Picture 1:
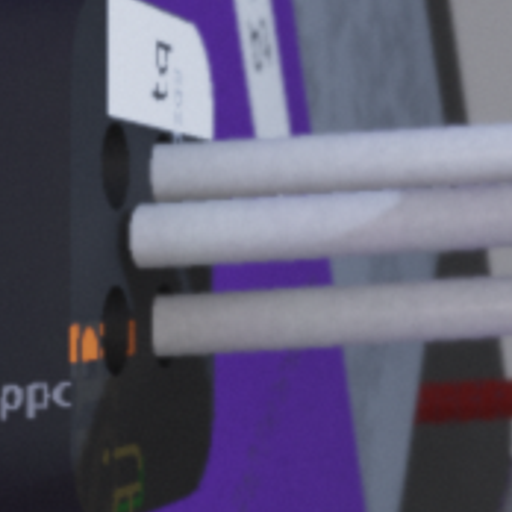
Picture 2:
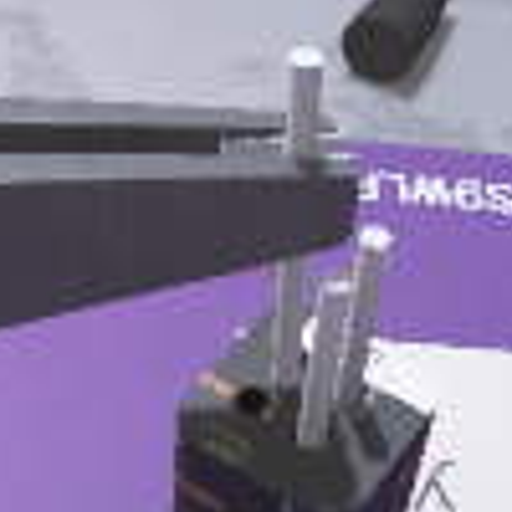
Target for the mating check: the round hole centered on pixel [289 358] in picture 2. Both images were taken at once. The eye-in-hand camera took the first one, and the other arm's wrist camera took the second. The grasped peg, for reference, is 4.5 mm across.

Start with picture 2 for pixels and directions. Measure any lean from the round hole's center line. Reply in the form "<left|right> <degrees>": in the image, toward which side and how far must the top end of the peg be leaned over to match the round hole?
right 2

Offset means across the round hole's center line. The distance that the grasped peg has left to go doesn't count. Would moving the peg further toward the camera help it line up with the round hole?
No
